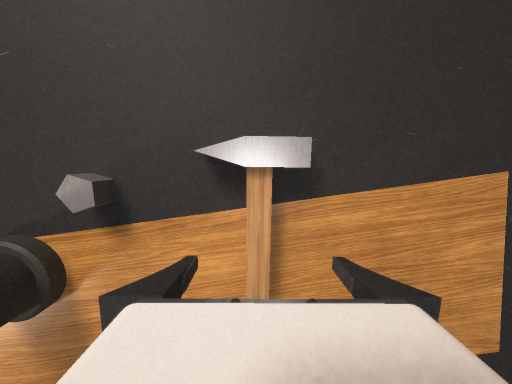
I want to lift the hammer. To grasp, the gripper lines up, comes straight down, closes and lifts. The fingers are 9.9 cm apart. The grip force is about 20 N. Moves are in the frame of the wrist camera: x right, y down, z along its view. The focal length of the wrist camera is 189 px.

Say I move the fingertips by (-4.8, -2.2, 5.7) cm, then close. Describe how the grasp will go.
A finger hits the hammer on the way in.

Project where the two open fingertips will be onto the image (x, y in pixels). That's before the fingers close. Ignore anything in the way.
(168, 219) and (264, 220)

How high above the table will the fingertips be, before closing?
0.8 cm

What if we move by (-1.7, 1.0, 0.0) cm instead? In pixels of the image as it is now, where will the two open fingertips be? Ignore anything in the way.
(174, 275) and (308, 276)

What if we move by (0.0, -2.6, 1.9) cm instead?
(204, 221) and (323, 222)

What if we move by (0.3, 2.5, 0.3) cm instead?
(203, 293) and (334, 294)

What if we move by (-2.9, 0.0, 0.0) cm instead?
(157, 261) and (292, 262)
